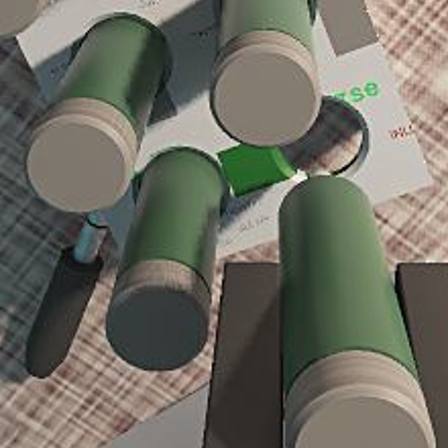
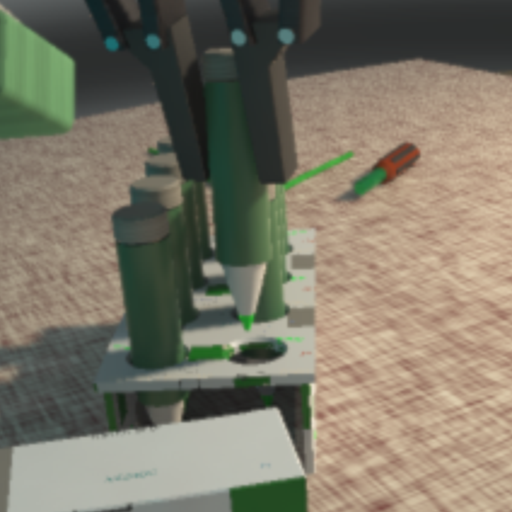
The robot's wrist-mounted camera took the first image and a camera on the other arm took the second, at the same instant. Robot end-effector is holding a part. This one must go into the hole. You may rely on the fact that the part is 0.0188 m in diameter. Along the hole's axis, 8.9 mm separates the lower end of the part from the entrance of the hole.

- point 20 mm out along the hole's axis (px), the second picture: [250, 296]
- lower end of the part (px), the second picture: [247, 330]
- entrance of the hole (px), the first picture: [319, 141]
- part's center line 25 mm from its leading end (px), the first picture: [325, 219]
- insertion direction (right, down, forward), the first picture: [0.01, -0.28, 0.96]
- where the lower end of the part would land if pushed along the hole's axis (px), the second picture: [249, 353]
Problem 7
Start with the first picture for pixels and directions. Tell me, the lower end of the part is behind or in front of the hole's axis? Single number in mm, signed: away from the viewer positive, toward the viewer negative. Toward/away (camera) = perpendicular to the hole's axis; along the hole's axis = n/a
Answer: 2.9
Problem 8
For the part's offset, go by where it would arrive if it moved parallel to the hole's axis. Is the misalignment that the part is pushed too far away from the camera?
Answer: Yes
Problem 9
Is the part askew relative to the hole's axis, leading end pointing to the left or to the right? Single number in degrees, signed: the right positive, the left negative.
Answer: -1
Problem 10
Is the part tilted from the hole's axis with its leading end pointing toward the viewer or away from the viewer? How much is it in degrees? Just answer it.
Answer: 5 deg away
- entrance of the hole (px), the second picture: [255, 350]
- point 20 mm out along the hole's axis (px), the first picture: [325, 182]
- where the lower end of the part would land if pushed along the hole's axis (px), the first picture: [316, 153]
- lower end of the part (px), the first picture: [318, 171]
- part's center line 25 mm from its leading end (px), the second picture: [243, 259]
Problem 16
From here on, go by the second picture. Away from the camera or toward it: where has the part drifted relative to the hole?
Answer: Toward it
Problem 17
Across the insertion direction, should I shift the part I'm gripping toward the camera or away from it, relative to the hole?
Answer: I should shift it away from the camera.
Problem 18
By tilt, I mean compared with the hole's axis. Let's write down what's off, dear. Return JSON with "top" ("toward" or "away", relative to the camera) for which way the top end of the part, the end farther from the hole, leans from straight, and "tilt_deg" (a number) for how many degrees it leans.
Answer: {"top": "away", "tilt_deg": 4}
